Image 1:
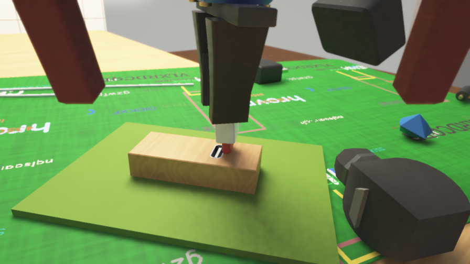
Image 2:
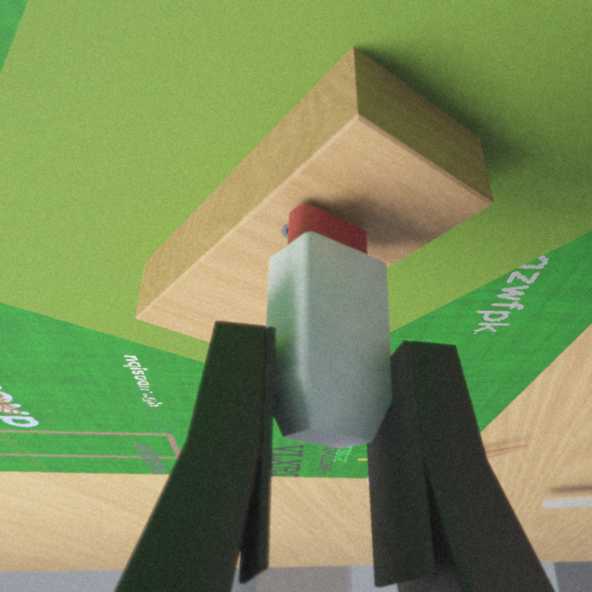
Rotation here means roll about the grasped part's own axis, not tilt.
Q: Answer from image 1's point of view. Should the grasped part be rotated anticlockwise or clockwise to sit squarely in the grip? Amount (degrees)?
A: 23.8 degrees anticlockwise
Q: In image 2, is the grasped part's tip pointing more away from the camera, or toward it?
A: Away
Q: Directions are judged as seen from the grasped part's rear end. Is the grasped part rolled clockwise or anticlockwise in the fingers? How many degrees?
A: 23.8 degrees clockwise
